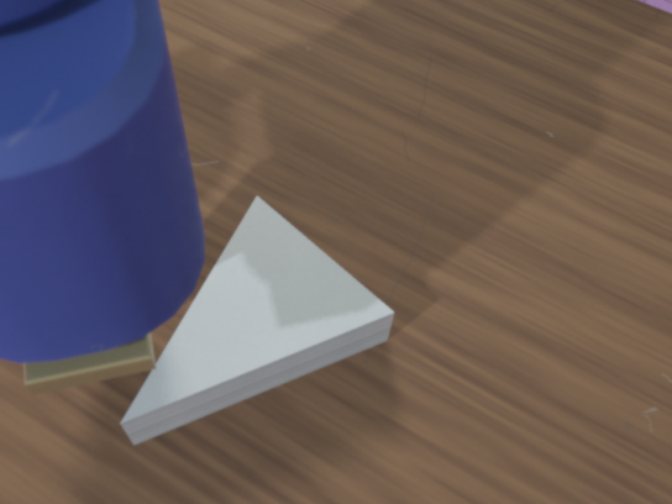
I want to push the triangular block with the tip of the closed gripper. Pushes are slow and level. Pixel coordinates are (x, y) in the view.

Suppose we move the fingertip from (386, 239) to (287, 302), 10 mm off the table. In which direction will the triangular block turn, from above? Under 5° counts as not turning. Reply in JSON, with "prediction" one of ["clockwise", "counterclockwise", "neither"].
{"prediction": "neither"}
